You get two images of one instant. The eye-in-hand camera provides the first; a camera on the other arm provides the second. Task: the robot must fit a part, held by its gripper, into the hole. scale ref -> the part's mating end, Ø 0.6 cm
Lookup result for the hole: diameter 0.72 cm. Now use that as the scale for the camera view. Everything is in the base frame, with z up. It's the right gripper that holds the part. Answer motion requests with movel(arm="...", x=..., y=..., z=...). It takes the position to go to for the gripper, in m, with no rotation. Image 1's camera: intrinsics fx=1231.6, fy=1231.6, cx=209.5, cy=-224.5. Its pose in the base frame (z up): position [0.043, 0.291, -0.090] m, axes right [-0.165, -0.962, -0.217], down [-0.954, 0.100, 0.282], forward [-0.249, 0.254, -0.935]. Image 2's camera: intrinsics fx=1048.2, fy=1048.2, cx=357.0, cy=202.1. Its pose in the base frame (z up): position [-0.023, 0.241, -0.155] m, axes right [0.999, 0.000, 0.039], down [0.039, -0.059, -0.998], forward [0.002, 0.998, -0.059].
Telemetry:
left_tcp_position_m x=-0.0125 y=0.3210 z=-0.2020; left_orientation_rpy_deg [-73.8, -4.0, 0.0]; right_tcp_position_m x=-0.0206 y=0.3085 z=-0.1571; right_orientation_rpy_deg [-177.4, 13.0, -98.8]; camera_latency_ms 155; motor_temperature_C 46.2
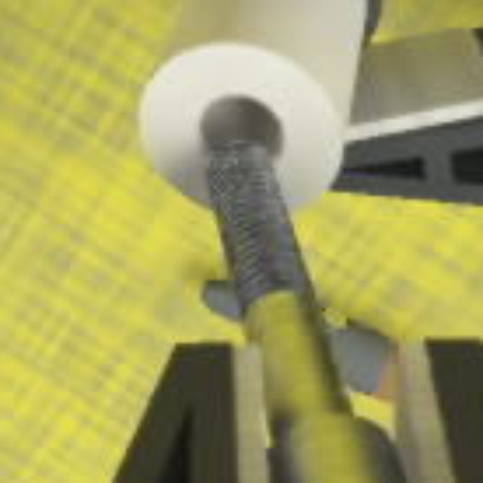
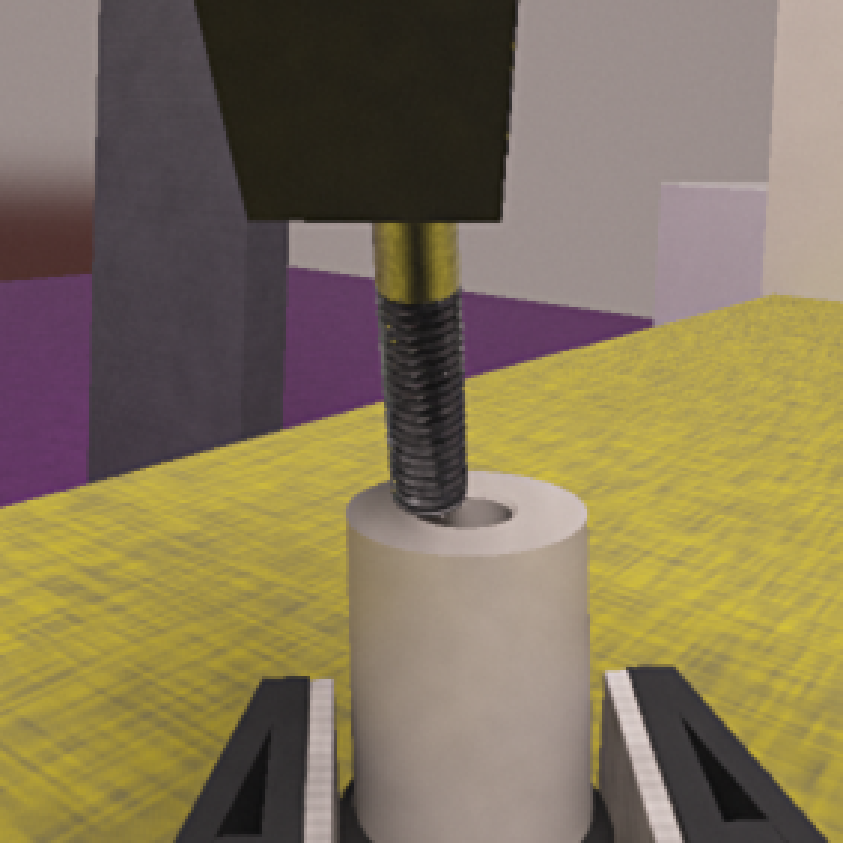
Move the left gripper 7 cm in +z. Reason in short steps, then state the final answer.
Now at x=-0.0125 y=0.3210 z=-0.2020
Move by x=0.0000 y=0.0000 z=0.0700
x: -0.0125 + 0.0000 = -0.0125
y: 0.3210 + 0.0000 = 0.3210
z: -0.2020 + 0.0700 = -0.1320
Answer: movel(arm="left", x=-0.0125, y=0.3210, z=-0.1320)
